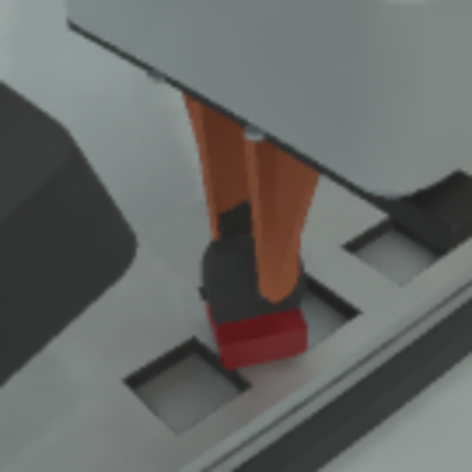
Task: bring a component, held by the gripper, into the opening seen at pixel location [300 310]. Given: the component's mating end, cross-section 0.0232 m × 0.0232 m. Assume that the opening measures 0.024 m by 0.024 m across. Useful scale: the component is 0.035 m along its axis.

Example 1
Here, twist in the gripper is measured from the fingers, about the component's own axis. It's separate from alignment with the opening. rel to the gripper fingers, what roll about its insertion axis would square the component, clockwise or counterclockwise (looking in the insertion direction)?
counterclockwise
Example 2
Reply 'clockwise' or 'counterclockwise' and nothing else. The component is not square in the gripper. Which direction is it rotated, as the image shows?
clockwise
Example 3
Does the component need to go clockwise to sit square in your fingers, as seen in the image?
No
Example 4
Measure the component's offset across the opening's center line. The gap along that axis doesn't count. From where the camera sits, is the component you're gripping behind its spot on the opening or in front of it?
In front
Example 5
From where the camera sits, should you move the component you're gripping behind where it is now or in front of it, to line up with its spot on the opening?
Behind
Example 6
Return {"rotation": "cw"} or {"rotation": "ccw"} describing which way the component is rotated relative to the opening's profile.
{"rotation": "cw"}
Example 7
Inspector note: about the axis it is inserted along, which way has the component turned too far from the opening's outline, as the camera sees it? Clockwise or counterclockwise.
clockwise
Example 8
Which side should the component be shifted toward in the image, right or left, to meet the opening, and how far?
Right, 13 mm
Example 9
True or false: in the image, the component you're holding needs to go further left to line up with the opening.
False
